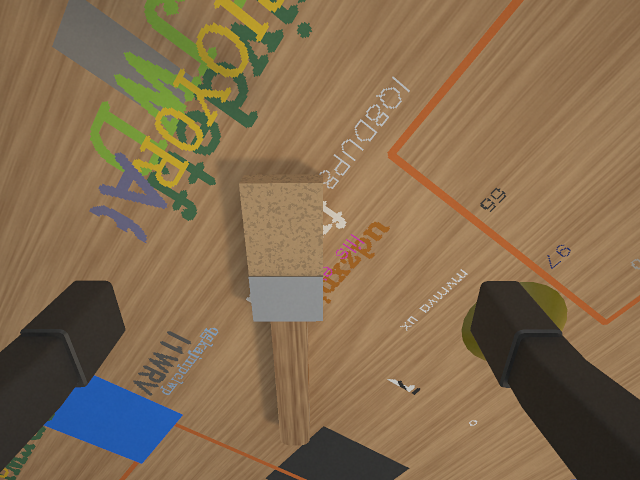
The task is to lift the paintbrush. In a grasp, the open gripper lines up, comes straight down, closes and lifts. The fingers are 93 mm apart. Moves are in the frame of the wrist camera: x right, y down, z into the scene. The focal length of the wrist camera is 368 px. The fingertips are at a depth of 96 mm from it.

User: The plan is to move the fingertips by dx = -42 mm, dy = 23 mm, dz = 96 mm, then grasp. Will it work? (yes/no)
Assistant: no
